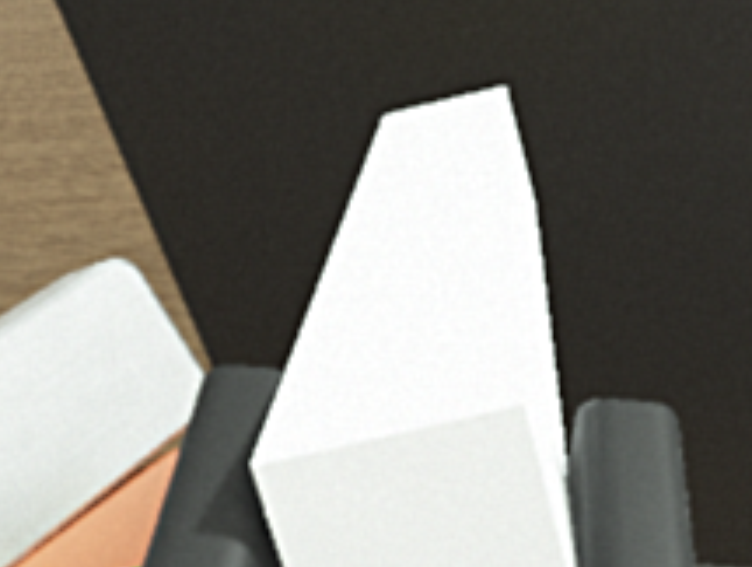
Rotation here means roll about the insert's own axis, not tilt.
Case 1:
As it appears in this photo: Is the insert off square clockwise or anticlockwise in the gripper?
Anticlockwise
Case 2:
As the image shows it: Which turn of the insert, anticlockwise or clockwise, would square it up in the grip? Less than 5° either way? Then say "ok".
Clockwise
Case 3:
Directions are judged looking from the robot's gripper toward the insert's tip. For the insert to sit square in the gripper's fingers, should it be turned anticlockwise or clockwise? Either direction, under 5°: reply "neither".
Clockwise
